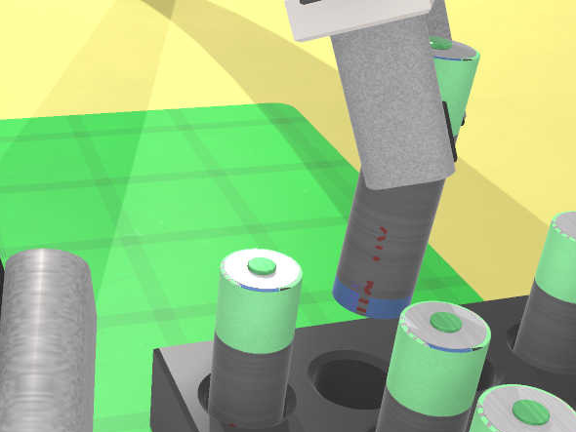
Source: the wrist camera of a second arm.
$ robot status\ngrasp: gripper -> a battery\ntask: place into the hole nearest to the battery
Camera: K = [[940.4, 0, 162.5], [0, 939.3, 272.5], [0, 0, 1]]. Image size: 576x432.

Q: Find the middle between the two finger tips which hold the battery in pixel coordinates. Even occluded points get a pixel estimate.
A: (418, 148)

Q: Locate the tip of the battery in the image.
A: (370, 299)

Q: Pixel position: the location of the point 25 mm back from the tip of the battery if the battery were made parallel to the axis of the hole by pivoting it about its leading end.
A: (385, 218)

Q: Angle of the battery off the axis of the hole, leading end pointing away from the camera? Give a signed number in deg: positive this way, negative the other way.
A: -4

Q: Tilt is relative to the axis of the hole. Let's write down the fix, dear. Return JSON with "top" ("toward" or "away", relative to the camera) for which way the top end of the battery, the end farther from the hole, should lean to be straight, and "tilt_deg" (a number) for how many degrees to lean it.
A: {"top": "toward", "tilt_deg": 4}

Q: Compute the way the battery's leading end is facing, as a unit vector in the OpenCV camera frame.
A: [-0.11, 0.87, 0.48]

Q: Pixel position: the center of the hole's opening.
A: (355, 378)

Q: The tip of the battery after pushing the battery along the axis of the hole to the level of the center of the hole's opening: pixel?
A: (355, 378)

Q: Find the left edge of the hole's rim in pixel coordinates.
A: (314, 370)

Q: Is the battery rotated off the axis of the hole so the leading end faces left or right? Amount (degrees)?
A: Left, 3°
